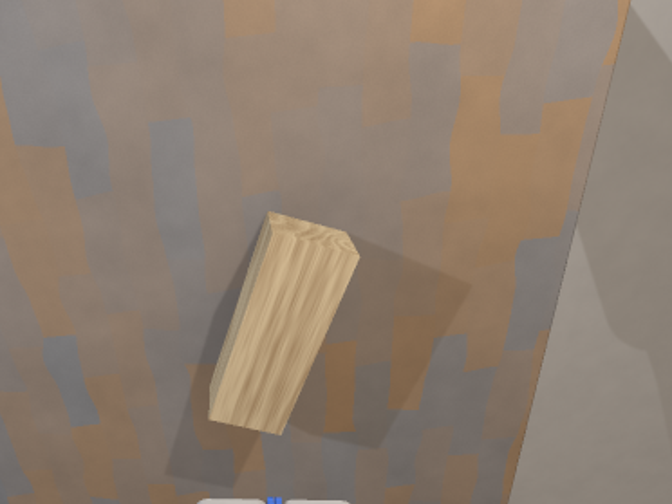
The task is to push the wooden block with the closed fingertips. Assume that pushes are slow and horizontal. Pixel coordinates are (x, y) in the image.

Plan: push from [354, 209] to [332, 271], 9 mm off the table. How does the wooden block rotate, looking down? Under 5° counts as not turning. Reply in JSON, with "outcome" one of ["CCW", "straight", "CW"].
{"outcome": "CW"}
